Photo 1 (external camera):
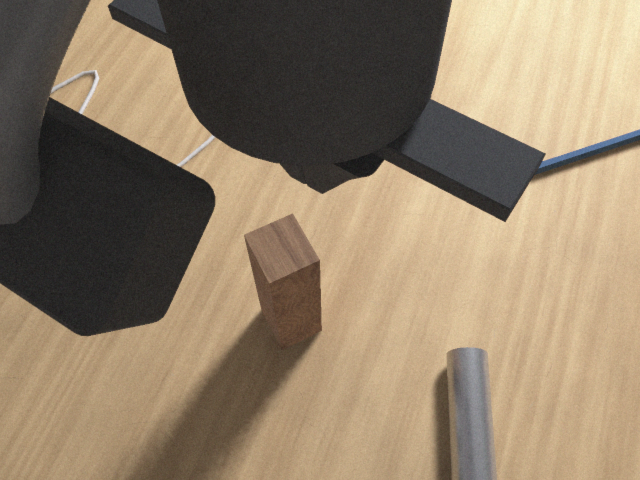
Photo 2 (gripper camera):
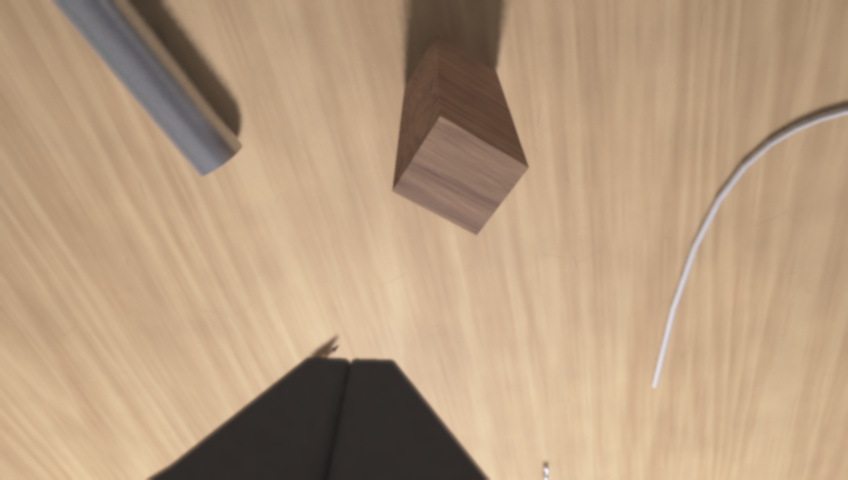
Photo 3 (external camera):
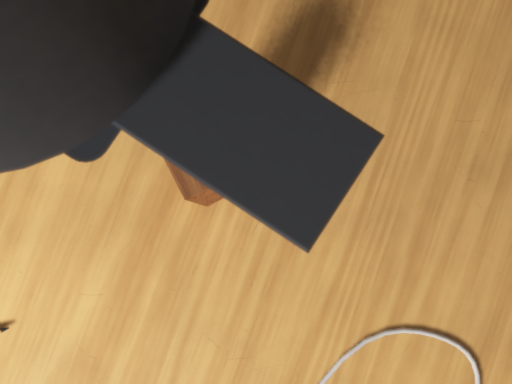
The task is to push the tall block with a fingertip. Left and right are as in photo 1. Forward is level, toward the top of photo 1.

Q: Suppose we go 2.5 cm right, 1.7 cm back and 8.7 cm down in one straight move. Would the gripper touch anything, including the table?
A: No.
